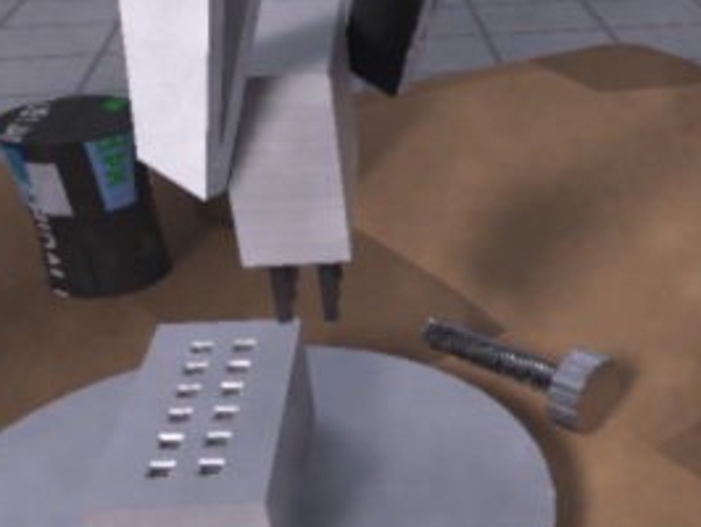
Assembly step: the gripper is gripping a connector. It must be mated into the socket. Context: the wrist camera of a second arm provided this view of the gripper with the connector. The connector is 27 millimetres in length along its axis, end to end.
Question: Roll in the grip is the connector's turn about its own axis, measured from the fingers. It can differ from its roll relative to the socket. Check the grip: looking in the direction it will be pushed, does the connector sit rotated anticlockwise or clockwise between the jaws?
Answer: It sits rotated anticlockwise between the jaws.

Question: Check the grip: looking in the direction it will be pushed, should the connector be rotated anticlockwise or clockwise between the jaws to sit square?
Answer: It should be rotated clockwise between the jaws.

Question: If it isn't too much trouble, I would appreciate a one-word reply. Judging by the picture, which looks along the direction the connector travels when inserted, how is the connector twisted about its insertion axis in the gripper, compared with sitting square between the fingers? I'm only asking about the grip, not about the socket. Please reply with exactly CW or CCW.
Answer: CCW

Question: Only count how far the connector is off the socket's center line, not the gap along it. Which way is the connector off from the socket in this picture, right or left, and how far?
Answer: Right, 15.2 mm

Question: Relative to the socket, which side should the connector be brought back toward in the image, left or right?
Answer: Left

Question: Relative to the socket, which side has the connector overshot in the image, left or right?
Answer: Right

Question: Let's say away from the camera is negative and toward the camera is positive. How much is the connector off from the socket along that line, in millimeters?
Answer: -12.2 mm

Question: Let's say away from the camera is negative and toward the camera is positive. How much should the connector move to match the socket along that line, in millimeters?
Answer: +12.2 mm

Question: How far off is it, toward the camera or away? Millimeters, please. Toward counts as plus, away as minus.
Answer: -12.2 mm
